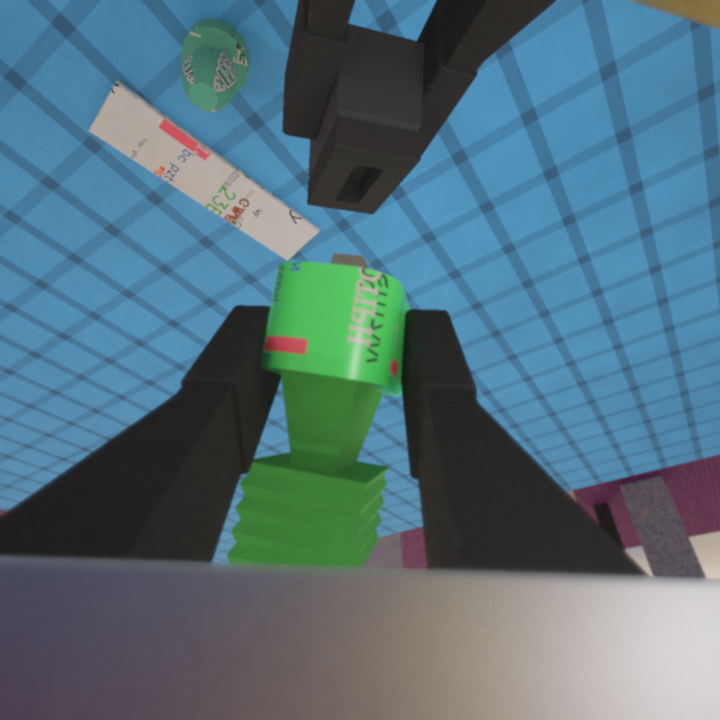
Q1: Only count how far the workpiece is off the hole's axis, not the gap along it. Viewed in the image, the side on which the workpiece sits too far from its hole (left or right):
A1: Right

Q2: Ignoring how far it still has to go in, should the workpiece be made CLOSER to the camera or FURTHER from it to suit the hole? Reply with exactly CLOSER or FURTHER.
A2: FURTHER

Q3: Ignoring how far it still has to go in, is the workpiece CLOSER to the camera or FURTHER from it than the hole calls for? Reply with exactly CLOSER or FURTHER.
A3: CLOSER

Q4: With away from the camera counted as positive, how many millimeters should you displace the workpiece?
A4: 17.0 mm

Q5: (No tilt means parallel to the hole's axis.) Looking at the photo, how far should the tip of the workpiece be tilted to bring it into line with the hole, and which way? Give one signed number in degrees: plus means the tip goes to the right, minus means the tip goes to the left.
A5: -7°
